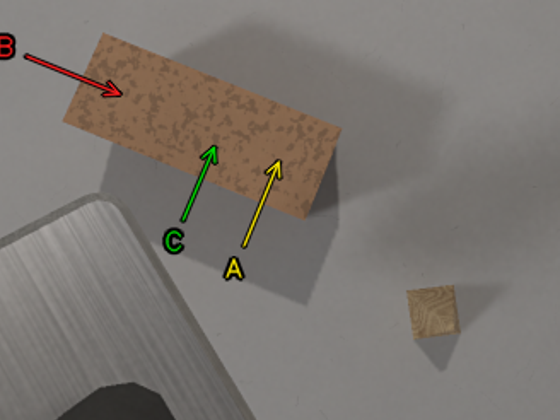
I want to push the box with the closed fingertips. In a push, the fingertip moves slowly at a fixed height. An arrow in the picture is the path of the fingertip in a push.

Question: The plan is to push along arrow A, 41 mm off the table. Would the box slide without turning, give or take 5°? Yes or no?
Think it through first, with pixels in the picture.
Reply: The push goes from (244, 246) to (278, 162).
In the picture, it goes mostly up.
The center of mass is at (214, 134).
The push's line passes right of the center of mass.
Pushing up, right of the center of mass, turns it counterclockwise.
Answer: No
